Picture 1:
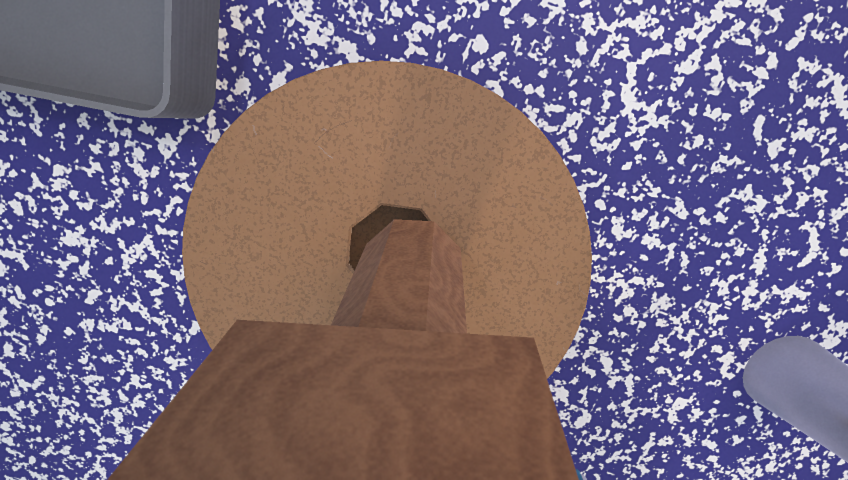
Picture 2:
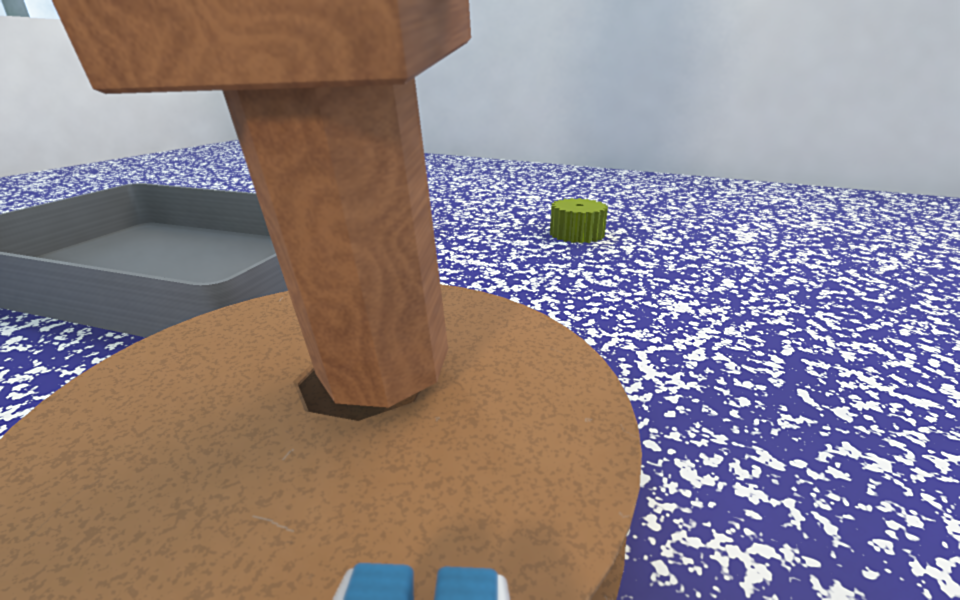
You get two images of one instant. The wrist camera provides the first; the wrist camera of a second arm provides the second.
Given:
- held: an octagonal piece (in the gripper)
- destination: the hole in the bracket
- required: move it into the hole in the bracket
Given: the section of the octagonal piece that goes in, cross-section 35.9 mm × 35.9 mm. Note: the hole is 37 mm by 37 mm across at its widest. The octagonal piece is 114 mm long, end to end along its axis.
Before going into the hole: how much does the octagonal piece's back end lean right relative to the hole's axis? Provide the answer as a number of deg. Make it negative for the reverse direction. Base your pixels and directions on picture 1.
-1
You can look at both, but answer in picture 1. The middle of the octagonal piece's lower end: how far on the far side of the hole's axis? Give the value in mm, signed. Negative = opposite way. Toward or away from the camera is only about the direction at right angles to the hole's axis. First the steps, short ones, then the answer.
Picture 1: tip at (412, 263), hole at (395, 252)
Picture 2: tip at (383, 361), hole at (364, 375)
Let g be the gap along the axis, d the offset away from picture 1's camera, and s the offset to the right in picture 1
s ≈ 7.6 mm
In picture 1 it looks 2.4 mm out along the axis: 0.32 g + 0.95 d - 0.07 s = 2.4
In picture 2 it looks 3.4 mm out along the axis: 0.83 g - 0.46 d - 0.31 s = 3.4
Solving: g = 7.3 mm, d = 0.6 mm
Answer: +0.6
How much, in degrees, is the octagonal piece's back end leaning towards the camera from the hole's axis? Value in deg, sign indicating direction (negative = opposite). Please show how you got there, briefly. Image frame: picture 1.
If it were straight, the octagonal piece would be seen about 19° from end-on
It's seen about 27° from end-on
Its back end leans 27 - 19 = 8° away from the camera, so its tip points towards the camera
Answer: -8
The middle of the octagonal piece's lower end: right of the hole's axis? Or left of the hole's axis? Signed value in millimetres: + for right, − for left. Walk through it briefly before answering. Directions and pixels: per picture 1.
Tip at (412, 263), hole at (395, 252)
Gap along the axis ≈ 7.3 mm
Pushed straight in, it lands at (413, 257)
Its miss has a component of 18.8 px right
Scale that way ≈ 2.48 px/mm
Offset = 18.8 / 2.48 = 7.6 mm
Answer: +7.6
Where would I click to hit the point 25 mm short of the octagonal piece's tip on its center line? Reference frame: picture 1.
(407, 297)
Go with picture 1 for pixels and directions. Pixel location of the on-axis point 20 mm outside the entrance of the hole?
(391, 269)
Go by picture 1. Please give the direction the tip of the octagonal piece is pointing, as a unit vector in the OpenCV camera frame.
[0.06, -0.40, 0.92]
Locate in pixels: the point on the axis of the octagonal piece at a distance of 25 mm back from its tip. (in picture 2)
(367, 289)
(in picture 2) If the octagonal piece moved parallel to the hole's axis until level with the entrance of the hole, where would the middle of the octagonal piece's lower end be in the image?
(385, 381)
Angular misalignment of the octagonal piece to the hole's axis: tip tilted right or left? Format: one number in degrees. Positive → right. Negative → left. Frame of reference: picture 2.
+5
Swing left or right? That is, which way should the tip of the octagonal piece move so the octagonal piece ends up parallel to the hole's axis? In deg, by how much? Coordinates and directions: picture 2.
5 deg left
